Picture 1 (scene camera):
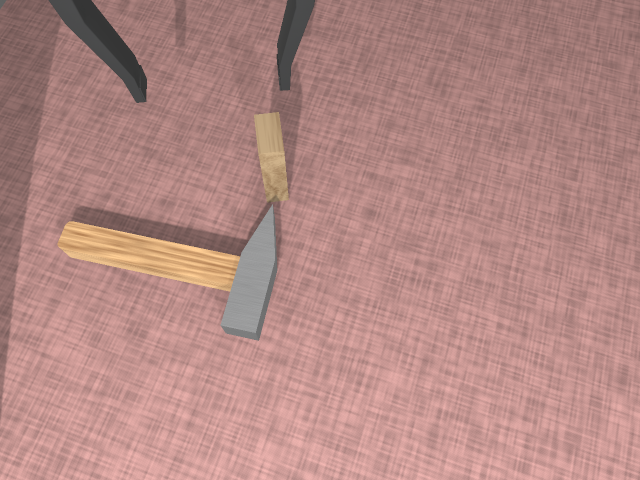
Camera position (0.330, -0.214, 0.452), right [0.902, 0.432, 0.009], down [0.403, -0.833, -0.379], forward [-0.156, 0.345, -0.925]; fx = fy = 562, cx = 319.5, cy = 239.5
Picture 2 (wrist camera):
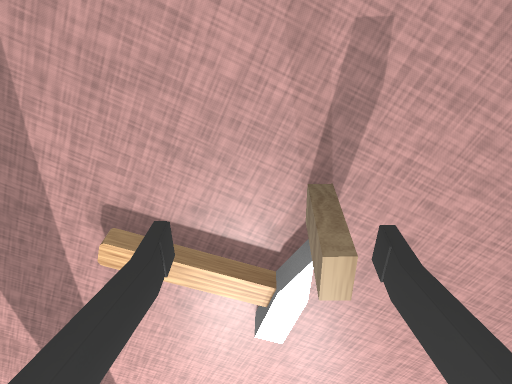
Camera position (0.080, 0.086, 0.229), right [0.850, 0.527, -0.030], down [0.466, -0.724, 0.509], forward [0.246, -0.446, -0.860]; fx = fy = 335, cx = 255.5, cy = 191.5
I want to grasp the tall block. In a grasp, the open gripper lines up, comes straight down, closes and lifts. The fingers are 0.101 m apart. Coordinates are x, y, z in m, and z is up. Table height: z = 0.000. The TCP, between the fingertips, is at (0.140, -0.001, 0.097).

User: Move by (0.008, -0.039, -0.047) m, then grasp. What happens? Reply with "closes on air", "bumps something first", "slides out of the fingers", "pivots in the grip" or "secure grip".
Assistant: bumps something first
